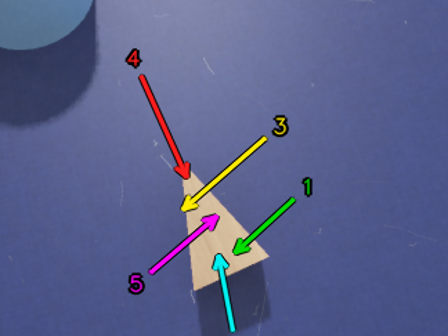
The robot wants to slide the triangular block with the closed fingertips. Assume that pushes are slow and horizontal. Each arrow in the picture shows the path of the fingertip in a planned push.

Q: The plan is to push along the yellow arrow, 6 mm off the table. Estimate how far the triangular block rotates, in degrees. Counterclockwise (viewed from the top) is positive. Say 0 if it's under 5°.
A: 43
